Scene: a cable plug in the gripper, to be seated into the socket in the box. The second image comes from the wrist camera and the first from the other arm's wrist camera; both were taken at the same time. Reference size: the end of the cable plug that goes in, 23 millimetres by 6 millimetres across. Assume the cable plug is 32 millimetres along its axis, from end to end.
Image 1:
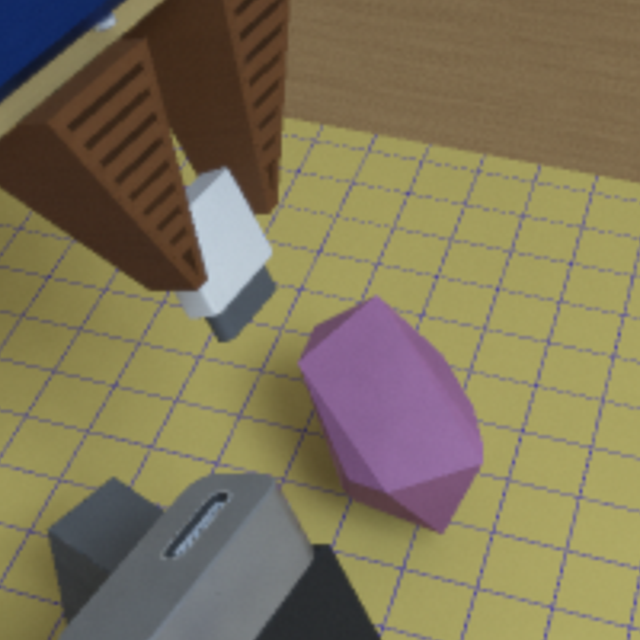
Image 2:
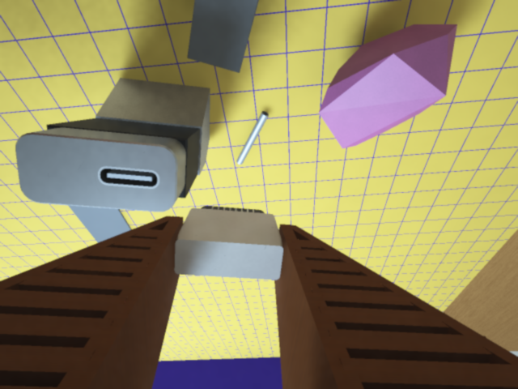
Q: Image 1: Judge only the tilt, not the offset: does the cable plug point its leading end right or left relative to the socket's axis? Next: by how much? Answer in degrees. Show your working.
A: Leading end at (248, 314)
20 mm back along its center line: (209, 244)
If it were straight, that would be at (211, 243)
The difference has a component of 2.5 px left
At about 4.28 px/mm, that's 2.5 / 4.28 = 0.6 mm
Its tail end leans asin(0.6 / 20) = 2° that way, so its leading end points right
=> right, 2 degrees

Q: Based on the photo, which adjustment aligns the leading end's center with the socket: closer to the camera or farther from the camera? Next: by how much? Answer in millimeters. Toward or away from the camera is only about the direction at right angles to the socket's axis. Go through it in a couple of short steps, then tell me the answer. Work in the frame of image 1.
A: Image 1: leading end at (248, 314), socket at (196, 524)
Image 2: leading end at (232, 215), socket at (129, 177)
Let g be the gap along the axis, d the offset away from image 1's camera, and s the offset to the right in image 1
s ≈ 35.4 mm
In image 1 it looks 36.9 mm out along the axis: 0.88 g + 0.47 d - 0.03 s = 36.9
In image 2 it looks -17.8 mm out along the axis: 0.4 g - 0.9 d - 0.15 s = -17.8
Solving: g = 28.9 mm, d = 26.7 mm
=> closer, 26.7 mm
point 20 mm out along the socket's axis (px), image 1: (156, 458)
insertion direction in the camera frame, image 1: [0.44, 0.75, 0.50]
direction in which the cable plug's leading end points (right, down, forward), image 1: [0.47, 0.73, 0.49]
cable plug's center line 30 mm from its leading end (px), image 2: (229, 256)
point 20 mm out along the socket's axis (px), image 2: (110, 191)
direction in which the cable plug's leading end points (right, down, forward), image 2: [-0.05, -0.26, 0.96]
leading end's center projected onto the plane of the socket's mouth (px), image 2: (233, 191)
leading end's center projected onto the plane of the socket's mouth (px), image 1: (298, 409)

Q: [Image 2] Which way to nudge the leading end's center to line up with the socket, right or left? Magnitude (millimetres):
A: left, 43.8 mm

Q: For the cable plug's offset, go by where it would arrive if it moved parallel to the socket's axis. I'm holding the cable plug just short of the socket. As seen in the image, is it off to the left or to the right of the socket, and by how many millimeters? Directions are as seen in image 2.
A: To the right, 43.8 mm
